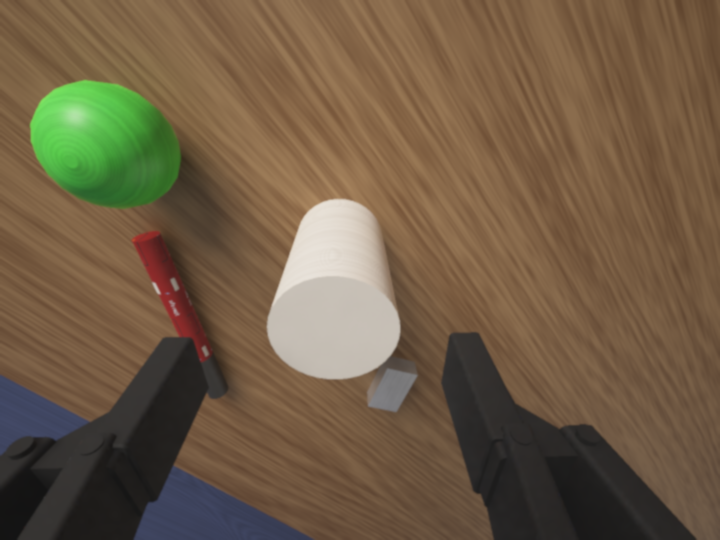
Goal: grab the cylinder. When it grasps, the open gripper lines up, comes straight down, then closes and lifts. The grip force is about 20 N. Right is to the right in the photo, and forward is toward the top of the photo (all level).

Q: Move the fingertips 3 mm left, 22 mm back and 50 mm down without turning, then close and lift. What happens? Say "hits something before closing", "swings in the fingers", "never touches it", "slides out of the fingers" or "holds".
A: holds

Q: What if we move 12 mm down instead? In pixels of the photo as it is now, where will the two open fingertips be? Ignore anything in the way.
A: [214, 340] and [436, 336]

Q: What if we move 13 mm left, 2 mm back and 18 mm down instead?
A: [188, 333] and [399, 329]
